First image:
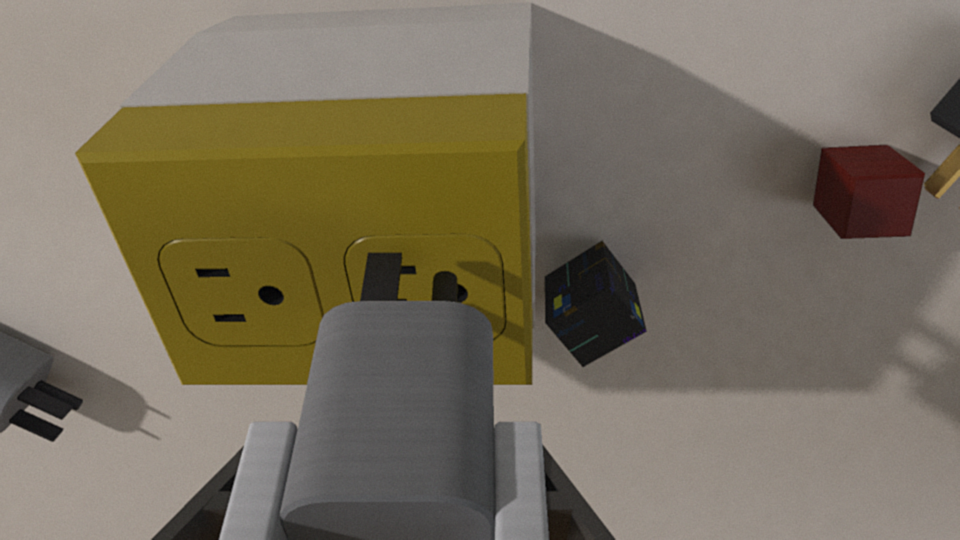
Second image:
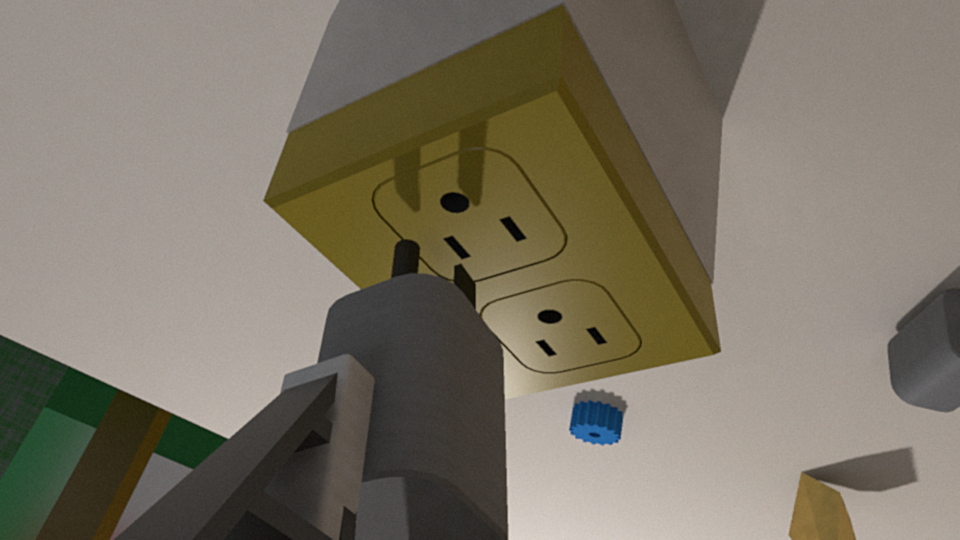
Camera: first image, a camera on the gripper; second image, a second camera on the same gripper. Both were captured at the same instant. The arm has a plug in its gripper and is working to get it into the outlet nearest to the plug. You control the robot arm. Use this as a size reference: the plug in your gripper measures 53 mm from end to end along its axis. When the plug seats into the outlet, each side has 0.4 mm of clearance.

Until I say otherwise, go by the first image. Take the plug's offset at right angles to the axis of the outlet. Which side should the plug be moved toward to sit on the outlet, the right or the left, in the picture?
right
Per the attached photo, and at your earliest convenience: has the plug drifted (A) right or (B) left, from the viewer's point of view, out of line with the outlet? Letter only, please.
B
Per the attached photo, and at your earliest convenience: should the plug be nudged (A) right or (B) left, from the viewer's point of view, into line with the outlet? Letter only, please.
A
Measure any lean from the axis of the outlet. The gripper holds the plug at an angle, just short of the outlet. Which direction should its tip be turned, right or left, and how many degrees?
Right, 5 degrees
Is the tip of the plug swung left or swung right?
It's swung left.
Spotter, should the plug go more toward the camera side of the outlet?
No
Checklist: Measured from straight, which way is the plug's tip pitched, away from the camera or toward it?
The tip is pitched 6° toward the camera.
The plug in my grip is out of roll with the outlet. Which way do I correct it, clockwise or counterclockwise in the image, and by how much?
Counterclockwise, by 4°.
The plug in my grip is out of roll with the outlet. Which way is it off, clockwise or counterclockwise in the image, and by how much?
Clockwise, by 4°.
